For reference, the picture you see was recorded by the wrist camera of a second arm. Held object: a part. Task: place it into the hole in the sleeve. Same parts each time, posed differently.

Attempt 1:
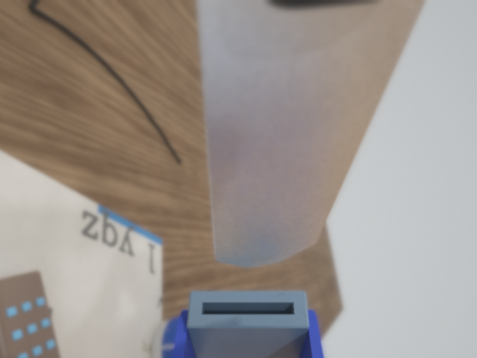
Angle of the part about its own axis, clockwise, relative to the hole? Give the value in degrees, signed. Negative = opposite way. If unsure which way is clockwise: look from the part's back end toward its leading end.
-12

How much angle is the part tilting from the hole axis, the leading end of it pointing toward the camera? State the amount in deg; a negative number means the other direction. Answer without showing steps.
-11

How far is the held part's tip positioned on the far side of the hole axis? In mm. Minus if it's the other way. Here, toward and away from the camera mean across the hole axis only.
+5

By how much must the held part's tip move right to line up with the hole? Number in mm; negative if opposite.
-3
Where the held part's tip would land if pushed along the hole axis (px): (261, 289)

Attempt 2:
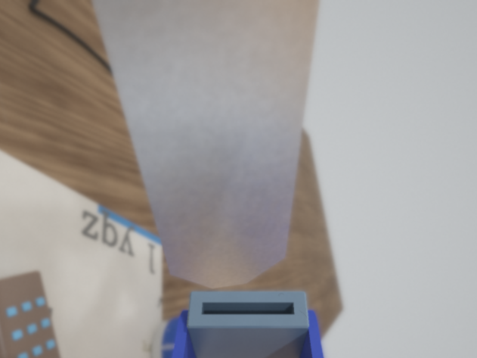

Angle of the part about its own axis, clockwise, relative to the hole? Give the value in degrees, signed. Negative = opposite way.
-10

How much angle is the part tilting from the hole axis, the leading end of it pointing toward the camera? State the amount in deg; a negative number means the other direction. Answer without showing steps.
0

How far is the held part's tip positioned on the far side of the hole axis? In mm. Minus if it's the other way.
-4

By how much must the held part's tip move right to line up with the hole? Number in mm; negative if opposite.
+4
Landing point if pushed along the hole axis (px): (232, 324)

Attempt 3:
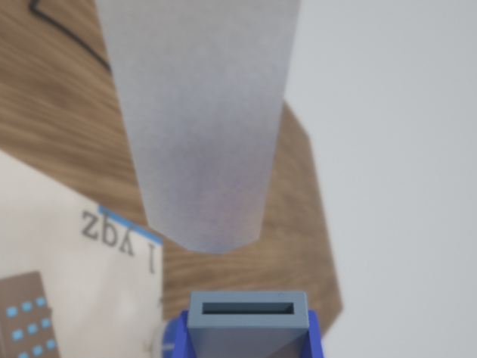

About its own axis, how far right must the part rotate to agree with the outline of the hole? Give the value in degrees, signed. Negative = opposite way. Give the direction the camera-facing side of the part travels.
+5

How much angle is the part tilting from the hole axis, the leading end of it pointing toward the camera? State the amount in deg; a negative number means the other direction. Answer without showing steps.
-5

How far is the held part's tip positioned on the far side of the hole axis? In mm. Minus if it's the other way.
+4

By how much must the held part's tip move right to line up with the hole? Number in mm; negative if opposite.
+8
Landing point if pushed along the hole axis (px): (211, 295)

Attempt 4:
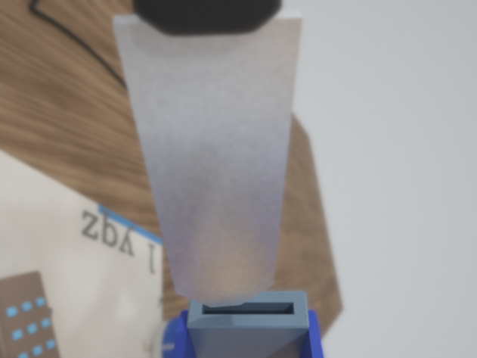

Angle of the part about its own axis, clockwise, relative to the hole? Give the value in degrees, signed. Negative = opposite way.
-6

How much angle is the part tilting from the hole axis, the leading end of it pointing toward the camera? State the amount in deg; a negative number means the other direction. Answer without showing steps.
+2

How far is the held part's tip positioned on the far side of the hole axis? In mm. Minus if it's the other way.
0

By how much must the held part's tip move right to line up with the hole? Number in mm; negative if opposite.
+5
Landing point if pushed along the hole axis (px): (226, 309)
